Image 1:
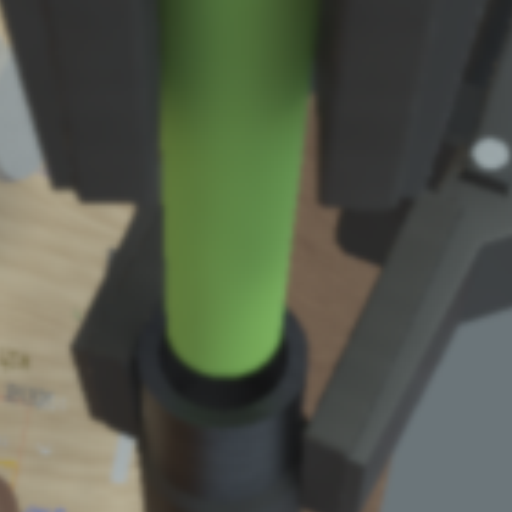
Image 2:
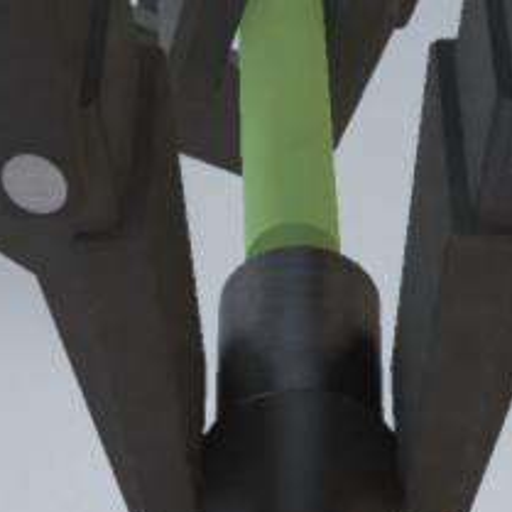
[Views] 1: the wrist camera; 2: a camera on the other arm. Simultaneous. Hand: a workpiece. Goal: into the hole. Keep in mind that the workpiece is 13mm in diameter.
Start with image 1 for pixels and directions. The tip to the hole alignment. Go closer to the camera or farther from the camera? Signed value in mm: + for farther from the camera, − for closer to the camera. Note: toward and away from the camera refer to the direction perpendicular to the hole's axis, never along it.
1.9

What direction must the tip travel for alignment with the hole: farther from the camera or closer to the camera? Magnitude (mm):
farther, 1.9 mm

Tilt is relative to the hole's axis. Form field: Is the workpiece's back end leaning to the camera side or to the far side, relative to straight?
The back end leans 4° to the camera side.

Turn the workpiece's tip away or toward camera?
toward
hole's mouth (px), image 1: (223, 353)
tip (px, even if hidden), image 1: (223, 333)
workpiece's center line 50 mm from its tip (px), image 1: (237, 29)
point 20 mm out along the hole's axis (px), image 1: (224, 254)
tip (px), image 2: (293, 274)
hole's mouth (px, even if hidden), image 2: (299, 310)
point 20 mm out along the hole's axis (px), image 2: (299, 189)
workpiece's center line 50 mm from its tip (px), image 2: (280, 21)
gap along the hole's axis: 7.5 mm
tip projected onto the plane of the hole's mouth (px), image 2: (293, 320)
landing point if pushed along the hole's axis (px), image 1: (223, 366)
